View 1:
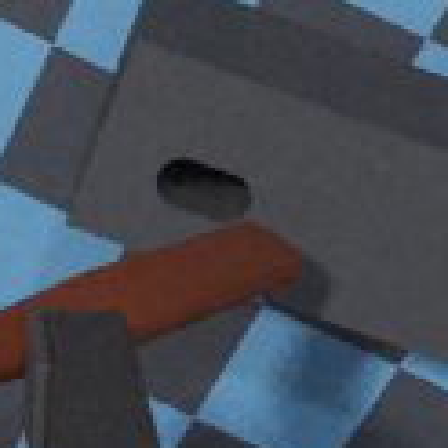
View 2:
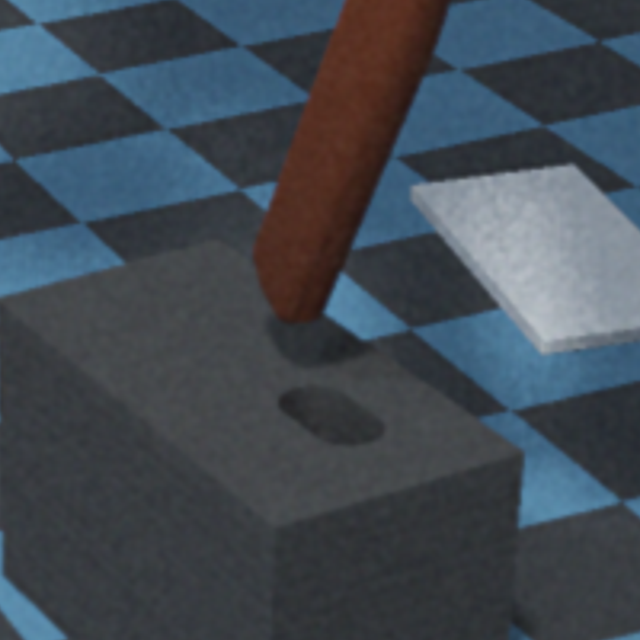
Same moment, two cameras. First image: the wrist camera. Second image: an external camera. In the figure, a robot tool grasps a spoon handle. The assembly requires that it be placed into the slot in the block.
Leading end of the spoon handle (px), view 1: (277, 248)
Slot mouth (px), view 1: (203, 191)
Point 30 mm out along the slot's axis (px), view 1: (197, 268)
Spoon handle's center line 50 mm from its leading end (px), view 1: (122, 304)
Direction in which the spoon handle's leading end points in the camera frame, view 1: [0.59, -0.20, 0.78]
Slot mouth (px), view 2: (331, 415)
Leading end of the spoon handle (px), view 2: (281, 298)
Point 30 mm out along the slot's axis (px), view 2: (341, 187)
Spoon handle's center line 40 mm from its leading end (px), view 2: (366, 84)
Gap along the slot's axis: 10.0 mm
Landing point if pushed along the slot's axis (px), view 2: (278, 370)
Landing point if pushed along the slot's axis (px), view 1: (276, 223)
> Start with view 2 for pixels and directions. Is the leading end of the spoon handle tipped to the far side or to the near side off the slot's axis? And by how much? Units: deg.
Far side, 26°
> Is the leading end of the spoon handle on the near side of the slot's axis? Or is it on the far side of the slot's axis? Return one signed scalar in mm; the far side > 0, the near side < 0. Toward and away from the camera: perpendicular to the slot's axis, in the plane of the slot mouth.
11.6
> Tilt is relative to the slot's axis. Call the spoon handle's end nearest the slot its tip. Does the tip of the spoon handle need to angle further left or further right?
Further right
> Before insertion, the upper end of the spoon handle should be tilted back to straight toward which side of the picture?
Left
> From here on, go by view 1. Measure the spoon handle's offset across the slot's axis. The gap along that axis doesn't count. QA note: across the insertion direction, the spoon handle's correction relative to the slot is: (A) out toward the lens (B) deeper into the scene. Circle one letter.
A
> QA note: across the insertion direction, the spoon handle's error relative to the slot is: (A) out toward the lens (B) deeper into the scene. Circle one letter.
B
